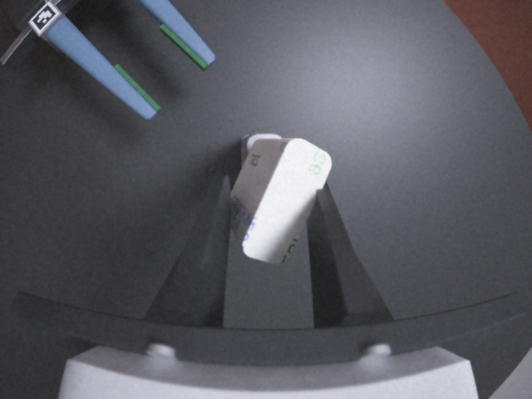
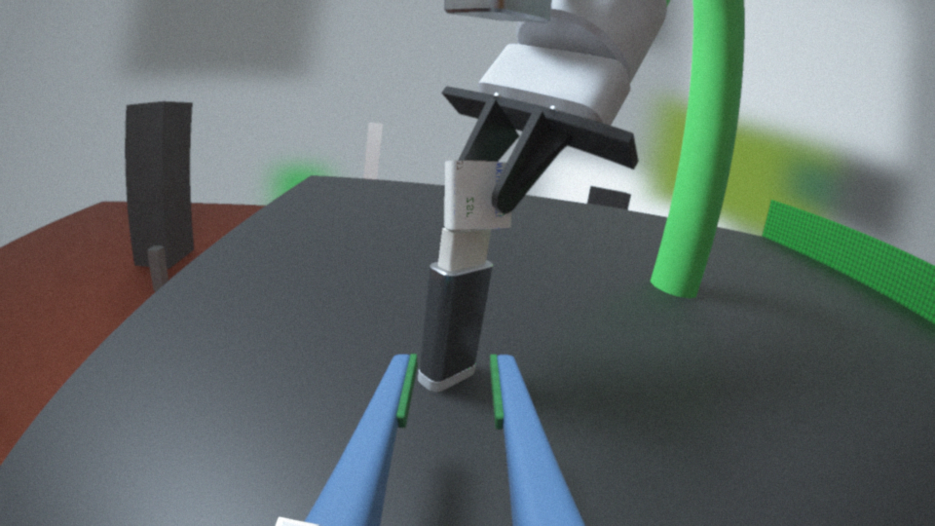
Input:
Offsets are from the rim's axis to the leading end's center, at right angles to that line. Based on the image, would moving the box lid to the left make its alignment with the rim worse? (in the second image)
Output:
No
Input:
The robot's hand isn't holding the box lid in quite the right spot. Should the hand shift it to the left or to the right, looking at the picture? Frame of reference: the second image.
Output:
It should shift it to the left.
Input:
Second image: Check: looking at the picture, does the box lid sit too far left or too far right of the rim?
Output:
Too far right
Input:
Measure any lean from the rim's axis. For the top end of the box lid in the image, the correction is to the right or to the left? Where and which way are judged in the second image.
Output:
right
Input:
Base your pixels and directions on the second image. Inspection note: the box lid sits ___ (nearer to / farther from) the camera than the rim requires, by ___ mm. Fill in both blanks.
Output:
Nearer to, 4 mm
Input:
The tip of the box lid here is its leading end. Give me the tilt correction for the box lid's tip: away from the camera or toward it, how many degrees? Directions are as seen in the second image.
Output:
Away from the camera, 7°
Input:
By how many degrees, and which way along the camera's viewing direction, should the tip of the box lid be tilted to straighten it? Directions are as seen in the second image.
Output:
7° away from the camera
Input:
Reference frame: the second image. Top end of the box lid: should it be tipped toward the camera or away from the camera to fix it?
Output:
toward
